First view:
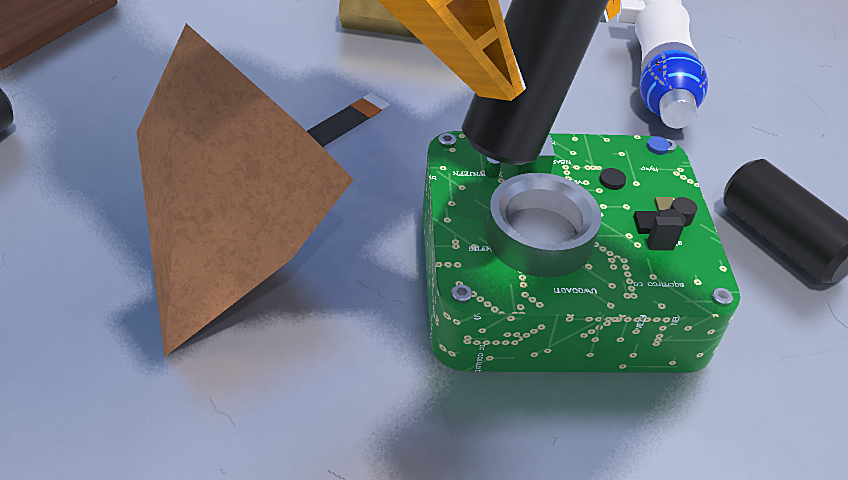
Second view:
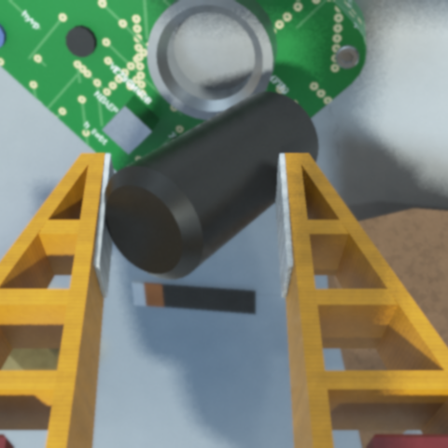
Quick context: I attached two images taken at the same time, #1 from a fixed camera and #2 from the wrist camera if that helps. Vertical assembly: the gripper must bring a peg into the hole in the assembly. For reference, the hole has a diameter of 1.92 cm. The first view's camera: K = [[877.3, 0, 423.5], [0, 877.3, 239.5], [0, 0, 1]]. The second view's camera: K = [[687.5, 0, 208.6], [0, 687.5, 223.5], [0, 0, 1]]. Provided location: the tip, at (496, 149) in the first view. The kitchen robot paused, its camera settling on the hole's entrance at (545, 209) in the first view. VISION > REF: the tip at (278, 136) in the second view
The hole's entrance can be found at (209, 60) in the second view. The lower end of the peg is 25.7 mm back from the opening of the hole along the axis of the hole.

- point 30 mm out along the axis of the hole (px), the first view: (568, 111)
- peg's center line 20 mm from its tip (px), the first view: (533, 63)
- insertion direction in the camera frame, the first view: [-0.07, 0.70, 0.71]
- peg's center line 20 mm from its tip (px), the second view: (219, 177)
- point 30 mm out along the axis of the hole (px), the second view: (178, 111)
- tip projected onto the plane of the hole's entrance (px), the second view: (289, 88)
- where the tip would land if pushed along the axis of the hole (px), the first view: (482, 233)
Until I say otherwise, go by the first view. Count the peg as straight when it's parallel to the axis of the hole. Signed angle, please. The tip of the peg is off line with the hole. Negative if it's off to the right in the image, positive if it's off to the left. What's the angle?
12°
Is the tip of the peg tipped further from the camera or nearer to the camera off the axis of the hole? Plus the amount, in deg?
20 deg nearer
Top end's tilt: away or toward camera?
away
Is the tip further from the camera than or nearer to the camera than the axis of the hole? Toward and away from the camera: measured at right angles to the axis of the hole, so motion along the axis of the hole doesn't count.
nearer
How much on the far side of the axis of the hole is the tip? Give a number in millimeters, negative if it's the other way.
-12.1
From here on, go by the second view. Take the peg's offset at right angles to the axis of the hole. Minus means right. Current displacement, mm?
-18.2 mm
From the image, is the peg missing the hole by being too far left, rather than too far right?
No
